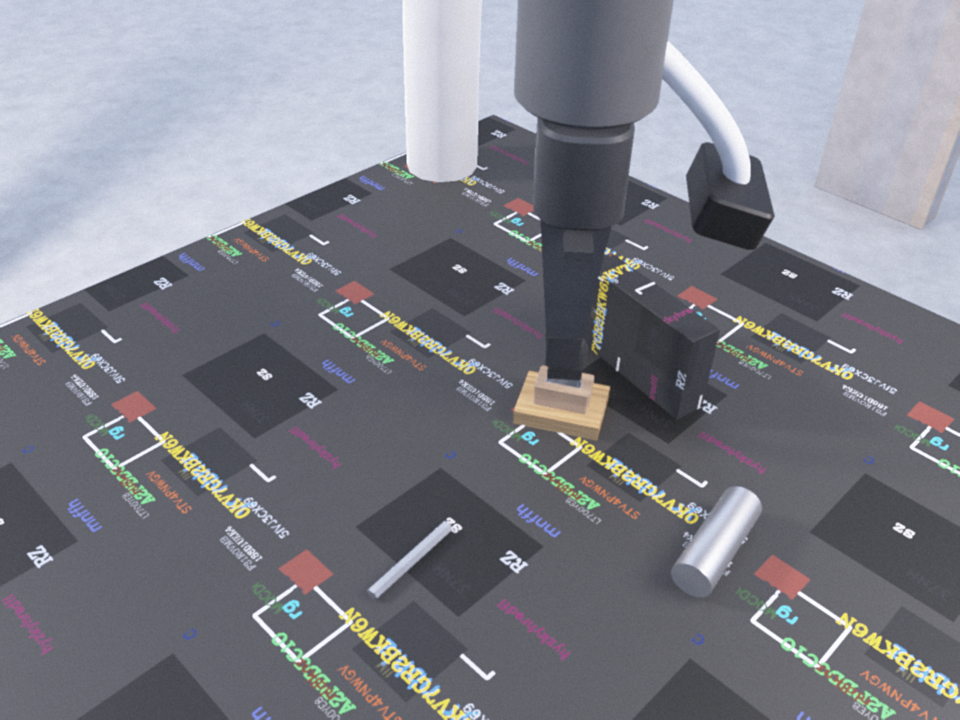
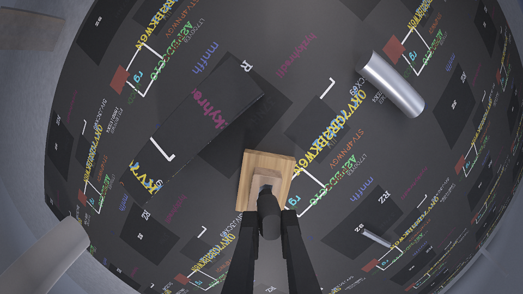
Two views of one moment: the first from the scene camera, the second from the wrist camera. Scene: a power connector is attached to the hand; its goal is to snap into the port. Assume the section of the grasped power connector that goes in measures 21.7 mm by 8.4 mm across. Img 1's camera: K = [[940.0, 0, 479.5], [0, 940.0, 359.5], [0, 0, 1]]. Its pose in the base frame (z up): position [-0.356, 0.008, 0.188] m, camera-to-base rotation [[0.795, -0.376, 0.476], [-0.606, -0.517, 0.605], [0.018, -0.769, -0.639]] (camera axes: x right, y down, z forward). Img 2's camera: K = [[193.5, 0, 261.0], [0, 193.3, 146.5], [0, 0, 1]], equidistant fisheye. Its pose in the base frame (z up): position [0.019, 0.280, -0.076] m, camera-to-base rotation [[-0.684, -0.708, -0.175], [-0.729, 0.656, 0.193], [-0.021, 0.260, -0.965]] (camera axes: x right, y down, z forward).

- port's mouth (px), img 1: [564, 380]
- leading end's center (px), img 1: [563, 375]
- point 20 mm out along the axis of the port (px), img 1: [566, 356]
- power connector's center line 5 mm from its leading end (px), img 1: [564, 369]
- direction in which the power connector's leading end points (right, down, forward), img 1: [-0.02, 0.68, 0.74]
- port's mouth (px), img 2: [263, 197]
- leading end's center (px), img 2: [264, 201]
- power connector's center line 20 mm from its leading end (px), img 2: [268, 217]
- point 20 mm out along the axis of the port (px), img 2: [263, 212]
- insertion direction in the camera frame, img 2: [0.02, -0.26, 0.97]
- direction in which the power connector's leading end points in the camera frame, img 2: [-0.11, -0.25, 0.96]
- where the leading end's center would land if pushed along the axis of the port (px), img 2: [264, 198]
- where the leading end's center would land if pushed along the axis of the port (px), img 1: [563, 381]
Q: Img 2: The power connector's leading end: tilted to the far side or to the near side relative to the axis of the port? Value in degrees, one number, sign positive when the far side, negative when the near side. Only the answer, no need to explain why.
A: 1
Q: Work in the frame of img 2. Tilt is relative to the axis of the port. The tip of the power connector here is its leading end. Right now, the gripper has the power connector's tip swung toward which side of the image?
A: Left
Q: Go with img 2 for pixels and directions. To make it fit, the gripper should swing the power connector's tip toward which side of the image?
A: Right
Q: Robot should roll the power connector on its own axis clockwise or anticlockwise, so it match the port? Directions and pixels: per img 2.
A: clockwise
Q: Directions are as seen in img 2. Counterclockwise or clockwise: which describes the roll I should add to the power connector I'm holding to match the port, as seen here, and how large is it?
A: Clockwise, 12°.
